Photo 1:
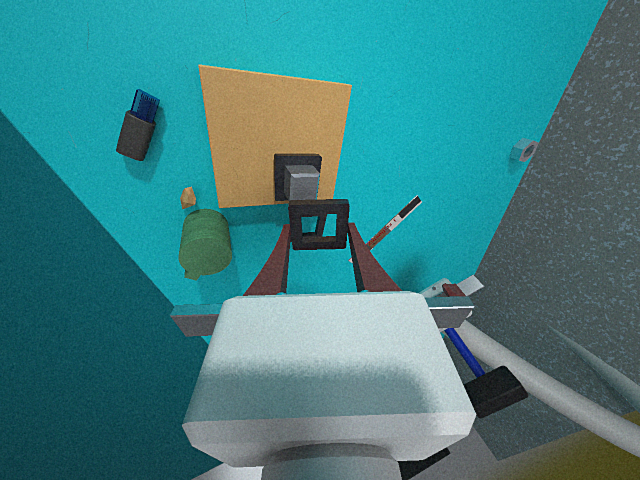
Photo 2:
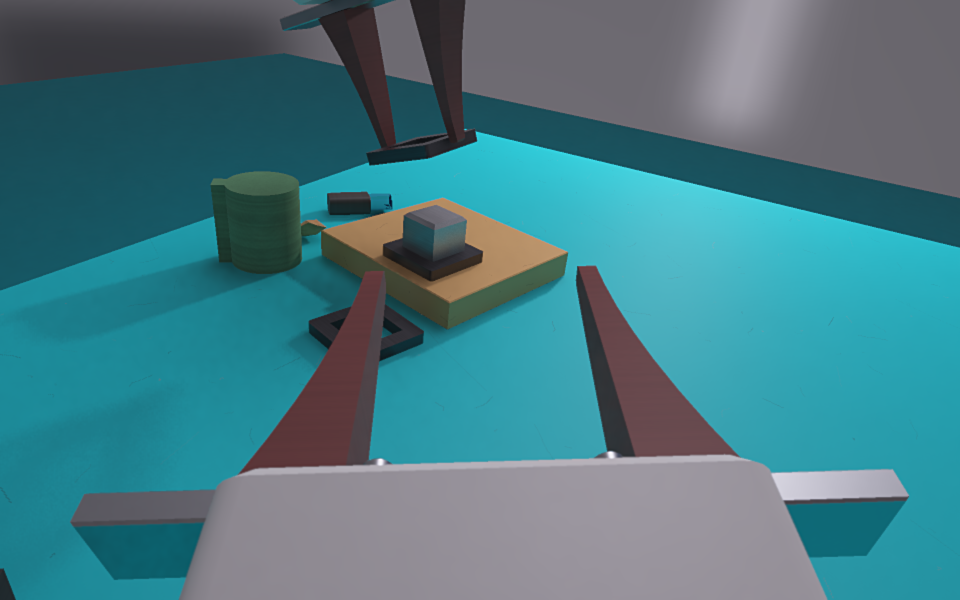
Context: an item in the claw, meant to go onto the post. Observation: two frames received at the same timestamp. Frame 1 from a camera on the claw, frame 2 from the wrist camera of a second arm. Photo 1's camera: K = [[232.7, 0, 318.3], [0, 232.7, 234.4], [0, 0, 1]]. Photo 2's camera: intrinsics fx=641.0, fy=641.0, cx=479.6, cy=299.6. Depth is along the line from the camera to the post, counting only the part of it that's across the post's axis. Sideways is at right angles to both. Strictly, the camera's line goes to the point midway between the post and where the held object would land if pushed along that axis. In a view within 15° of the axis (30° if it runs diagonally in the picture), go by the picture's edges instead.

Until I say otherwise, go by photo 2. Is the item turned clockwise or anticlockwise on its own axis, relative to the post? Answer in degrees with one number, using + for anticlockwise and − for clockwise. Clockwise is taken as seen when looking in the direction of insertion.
8

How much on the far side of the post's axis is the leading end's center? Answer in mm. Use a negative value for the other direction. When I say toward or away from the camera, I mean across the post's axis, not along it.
-7.4

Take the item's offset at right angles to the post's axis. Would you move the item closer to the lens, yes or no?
No

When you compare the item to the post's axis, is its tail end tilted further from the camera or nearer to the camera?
further

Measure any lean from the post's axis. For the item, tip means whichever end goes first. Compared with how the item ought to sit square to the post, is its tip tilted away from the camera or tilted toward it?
Toward it

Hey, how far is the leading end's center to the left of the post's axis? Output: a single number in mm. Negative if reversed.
7.7

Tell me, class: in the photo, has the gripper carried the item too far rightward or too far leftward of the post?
It has carried it too far leftward.

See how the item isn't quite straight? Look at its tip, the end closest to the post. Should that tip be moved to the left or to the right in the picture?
Left

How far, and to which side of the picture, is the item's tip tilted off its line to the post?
16° to the right
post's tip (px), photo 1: (305, 188)
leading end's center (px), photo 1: (318, 223)
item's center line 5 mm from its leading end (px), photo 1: (319, 227)
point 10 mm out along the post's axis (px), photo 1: (309, 194)
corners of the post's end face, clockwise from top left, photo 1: (294, 177), (318, 176), (315, 199), (292, 200)
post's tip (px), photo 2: (435, 214)
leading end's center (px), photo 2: (423, 153)
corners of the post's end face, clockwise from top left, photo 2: (409, 212), (436, 204), (462, 216), (434, 224)
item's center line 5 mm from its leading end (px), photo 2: (421, 143)
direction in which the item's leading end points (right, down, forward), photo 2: [0.20, 0.92, 0.33]
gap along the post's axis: 34.0 mm
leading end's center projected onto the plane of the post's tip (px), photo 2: (420, 218)
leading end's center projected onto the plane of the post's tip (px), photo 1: (304, 201)

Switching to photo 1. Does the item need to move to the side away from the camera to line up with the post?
No

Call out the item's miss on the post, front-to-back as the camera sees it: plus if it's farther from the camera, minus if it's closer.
+8.6 mm
